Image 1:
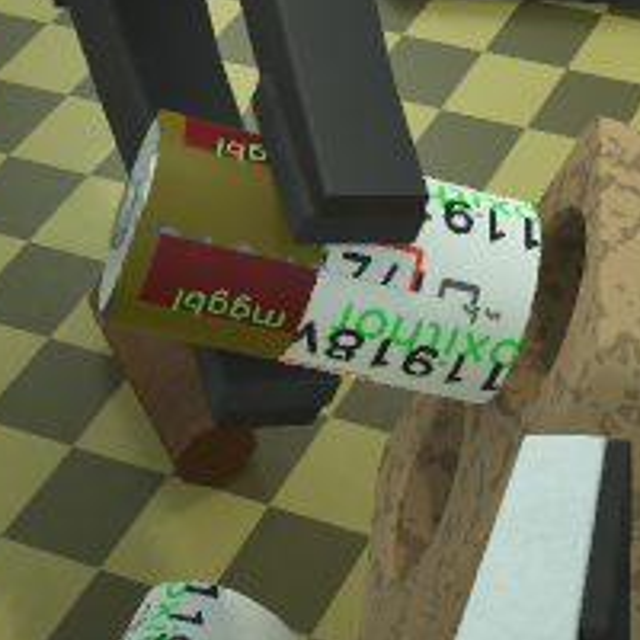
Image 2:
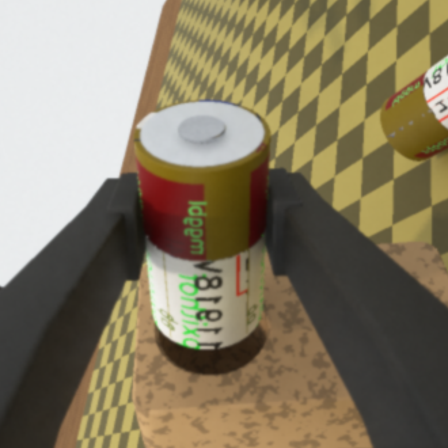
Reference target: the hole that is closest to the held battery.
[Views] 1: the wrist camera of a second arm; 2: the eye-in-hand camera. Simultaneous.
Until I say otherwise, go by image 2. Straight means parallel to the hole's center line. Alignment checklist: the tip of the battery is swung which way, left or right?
left
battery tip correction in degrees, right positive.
3
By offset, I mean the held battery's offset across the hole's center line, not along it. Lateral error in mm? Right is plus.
-1.0 mm
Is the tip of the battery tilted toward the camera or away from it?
toward
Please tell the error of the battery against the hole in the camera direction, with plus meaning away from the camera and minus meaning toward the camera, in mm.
+2.1 mm
